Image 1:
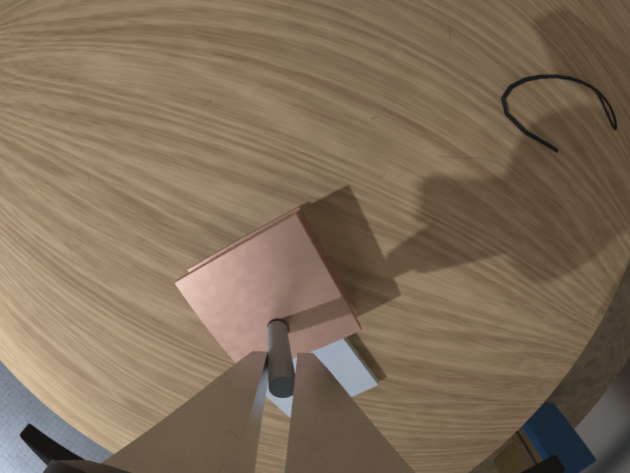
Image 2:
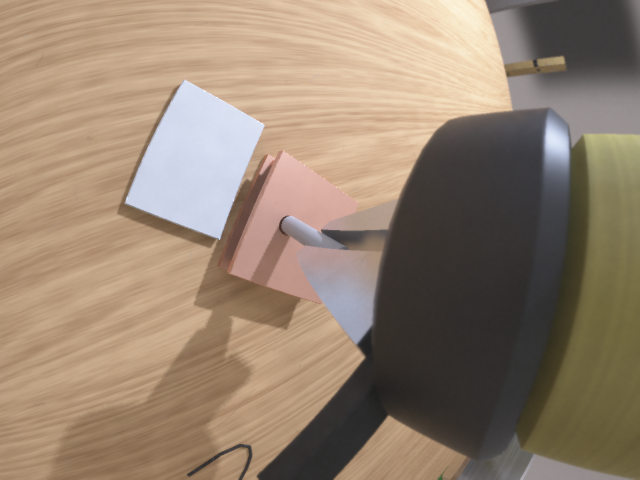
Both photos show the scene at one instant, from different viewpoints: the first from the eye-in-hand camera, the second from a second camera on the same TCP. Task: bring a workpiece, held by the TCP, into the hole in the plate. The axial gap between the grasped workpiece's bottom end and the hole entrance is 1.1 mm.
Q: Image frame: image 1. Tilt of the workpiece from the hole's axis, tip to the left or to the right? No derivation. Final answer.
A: Left
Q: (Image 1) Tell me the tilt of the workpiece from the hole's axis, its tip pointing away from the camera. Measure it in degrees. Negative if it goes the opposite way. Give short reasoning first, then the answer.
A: Tip at [277, 329]
30 mm back along its center line: [281, 368]
If it were straight, that would be at [266, 379]
The difference has a component of 11.5 px nearer to the camera
At about 2.03 px/mm, that's 11.5 / 2.03 = 5.7 mm
Its tail end leans asin(5.7 / 30) = 11° that way, so its tip points further from the camera
So: 11
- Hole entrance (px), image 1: [278, 327]
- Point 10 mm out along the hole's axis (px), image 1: [275, 341]
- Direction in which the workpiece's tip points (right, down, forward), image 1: [-0.17, -0.11, 0.98]
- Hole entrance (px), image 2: [287, 225]
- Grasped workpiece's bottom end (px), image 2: [289, 224]
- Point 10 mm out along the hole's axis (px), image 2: [299, 227]
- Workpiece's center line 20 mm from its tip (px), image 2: [312, 238]
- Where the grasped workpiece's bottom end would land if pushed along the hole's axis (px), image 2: [288, 224]
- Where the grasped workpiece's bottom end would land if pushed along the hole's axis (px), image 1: [277, 328]
